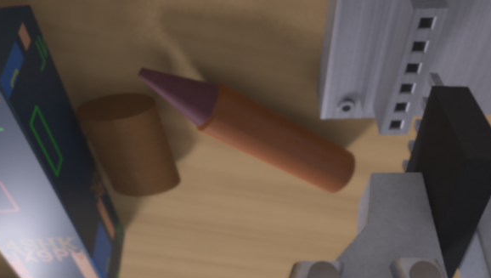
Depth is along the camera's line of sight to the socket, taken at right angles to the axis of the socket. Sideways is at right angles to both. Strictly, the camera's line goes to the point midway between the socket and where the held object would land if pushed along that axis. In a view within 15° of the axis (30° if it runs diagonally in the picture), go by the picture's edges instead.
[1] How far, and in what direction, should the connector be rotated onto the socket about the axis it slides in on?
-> 2.8 degrees counterclockwise
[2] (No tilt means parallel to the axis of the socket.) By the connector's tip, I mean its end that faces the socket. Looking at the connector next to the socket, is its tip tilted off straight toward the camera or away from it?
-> Its tip is tilted off away from the camera.
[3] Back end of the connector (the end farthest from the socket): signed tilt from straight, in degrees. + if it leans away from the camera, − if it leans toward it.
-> -9.9°
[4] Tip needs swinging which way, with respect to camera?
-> Toward the camera.
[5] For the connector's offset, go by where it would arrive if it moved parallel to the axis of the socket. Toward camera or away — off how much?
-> 7 mm away from the camera.
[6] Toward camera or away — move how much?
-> 7 mm toward the camera.
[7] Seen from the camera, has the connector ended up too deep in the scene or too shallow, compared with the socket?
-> Too deep
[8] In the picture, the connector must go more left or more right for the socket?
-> More right
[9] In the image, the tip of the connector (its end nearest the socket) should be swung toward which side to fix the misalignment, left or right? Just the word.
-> right
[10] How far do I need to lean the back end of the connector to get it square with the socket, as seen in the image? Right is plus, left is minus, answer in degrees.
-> -3.2°
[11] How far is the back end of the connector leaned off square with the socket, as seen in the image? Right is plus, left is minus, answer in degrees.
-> 3.2°
